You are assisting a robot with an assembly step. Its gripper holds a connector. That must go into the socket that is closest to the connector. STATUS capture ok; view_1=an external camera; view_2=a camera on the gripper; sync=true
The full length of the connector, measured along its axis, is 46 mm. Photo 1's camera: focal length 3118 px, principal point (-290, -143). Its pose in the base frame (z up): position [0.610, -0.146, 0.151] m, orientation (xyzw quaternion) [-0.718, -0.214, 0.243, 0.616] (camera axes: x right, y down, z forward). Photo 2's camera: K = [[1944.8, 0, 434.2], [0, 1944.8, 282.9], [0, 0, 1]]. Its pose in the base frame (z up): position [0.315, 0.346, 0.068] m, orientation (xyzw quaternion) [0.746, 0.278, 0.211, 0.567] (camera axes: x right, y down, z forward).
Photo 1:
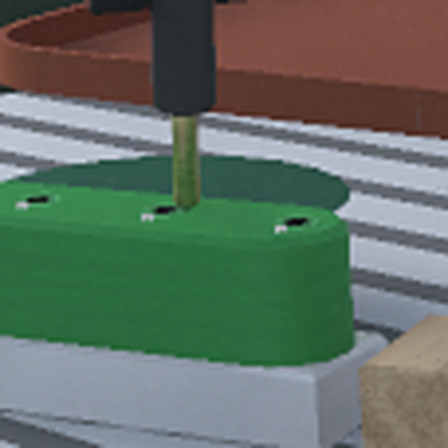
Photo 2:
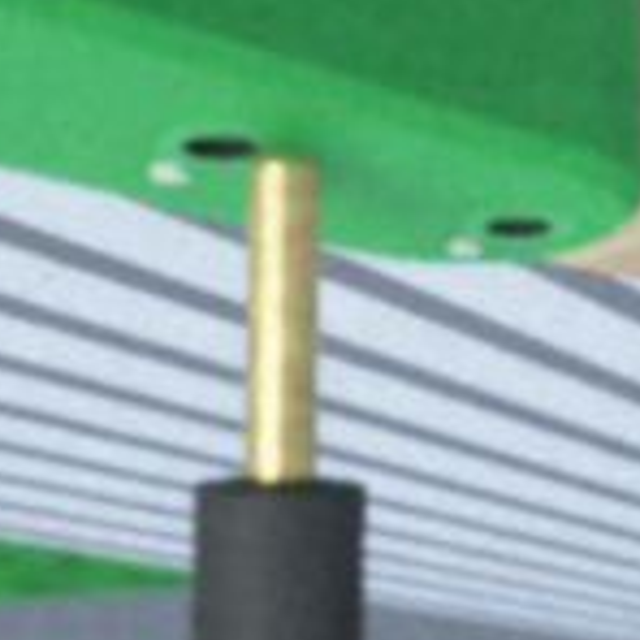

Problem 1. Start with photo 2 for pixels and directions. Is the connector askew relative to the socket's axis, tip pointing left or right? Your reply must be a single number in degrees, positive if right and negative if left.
-1

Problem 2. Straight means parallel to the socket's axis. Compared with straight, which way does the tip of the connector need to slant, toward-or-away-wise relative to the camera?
Away from the camera

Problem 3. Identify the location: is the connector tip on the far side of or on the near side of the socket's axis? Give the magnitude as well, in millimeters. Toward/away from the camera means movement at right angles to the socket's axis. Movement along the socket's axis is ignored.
Near side, 1 mm

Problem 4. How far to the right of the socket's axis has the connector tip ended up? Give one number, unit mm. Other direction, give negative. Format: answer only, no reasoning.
4

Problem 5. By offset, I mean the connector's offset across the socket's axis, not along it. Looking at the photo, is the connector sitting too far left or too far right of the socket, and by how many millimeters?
Too far right, 4 mm
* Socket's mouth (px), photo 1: (164, 210)
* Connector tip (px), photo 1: (186, 204)
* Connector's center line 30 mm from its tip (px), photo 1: (182, 31)
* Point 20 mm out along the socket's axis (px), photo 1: (155, 83)
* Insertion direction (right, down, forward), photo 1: [0.08, 0.99, 0.12]
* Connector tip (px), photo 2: (285, 154)
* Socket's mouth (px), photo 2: (220, 148)
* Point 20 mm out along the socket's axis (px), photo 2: (209, 511)
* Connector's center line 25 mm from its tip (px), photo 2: (278, 612)
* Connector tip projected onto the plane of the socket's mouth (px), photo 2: (285, 145)
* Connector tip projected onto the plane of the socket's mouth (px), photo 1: (187, 207)
